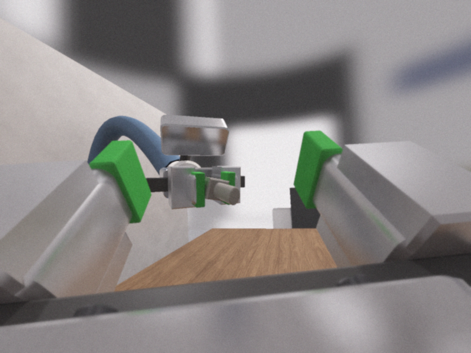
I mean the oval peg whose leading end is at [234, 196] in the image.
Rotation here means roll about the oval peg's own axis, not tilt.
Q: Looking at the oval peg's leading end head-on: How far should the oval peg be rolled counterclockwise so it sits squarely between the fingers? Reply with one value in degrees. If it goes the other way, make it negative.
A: +11
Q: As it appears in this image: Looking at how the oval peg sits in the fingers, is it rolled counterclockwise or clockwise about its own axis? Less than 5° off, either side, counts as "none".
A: clockwise
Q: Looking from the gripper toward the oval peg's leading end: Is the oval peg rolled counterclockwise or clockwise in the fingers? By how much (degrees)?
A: 11° counterclockwise
